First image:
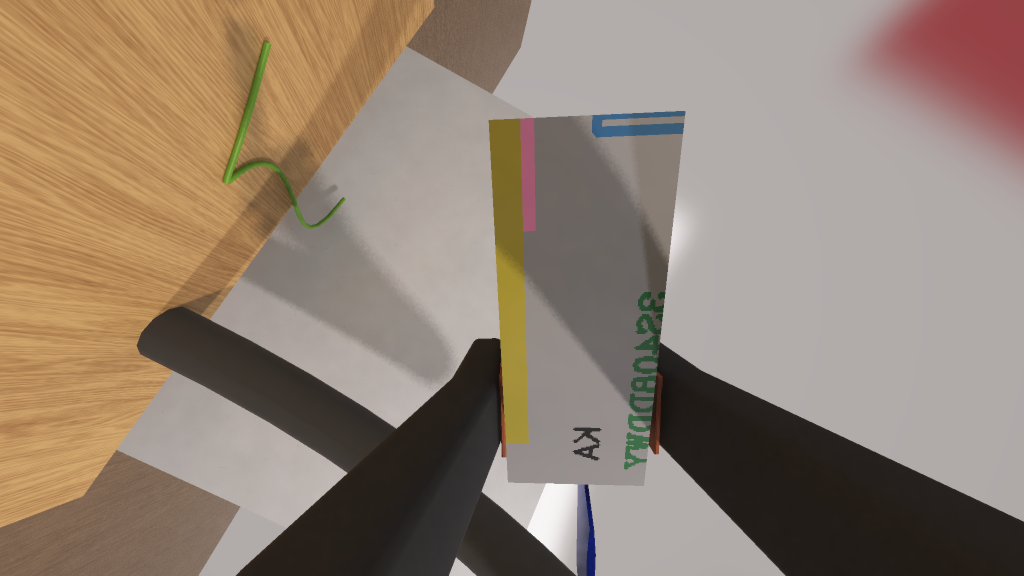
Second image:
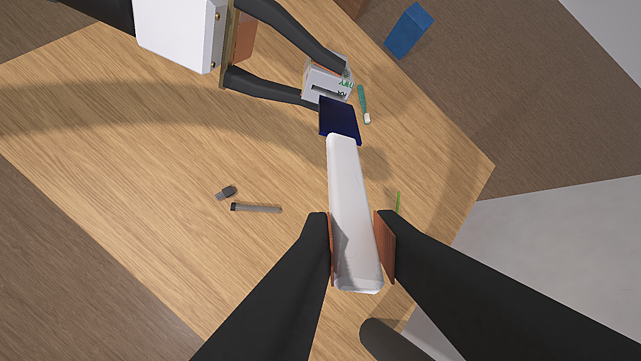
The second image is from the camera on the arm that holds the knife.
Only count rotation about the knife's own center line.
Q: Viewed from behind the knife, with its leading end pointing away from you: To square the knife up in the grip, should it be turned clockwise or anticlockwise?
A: Anticlockwise
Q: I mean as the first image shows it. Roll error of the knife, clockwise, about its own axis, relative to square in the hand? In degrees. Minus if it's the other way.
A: -20
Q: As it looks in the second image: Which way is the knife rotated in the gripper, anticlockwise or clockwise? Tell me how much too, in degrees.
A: 20 deg clockwise
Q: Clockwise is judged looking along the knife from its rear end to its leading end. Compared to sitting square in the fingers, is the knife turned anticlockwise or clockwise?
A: Clockwise
